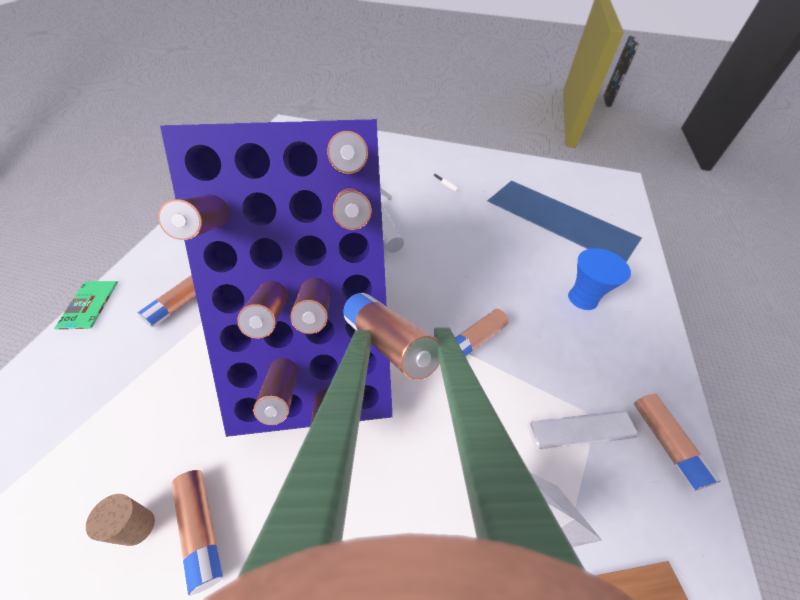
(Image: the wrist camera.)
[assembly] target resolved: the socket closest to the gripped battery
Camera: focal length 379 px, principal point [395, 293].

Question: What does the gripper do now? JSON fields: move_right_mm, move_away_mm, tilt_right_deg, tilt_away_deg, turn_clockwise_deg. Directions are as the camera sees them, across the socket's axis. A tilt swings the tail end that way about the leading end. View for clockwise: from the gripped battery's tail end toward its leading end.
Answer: {"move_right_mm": 0.0, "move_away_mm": 0.0, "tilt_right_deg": -19, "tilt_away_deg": -1, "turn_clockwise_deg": 0}
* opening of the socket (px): [357, 288]
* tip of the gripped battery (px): [359, 309]
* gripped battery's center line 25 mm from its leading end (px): [379, 324]
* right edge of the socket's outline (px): [372, 287]
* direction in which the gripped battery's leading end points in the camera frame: [-0.45, -0.25, 0.86]
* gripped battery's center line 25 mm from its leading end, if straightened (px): [361, 327]
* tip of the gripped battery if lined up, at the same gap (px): [359, 309]
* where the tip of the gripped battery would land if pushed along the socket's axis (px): [357, 288]
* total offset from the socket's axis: 0.0 mm
